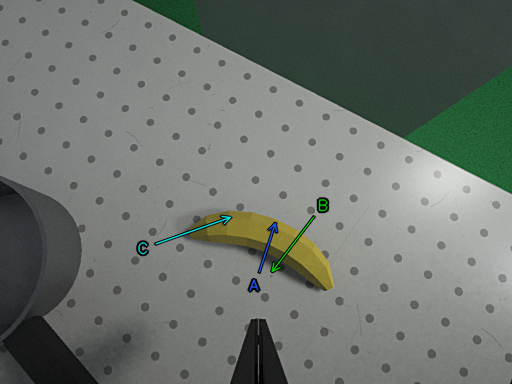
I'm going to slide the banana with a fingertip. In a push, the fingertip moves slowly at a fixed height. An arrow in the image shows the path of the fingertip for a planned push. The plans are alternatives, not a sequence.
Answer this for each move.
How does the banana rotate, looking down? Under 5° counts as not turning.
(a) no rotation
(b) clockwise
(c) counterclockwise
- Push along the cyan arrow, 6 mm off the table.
b
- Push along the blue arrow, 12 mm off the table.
c
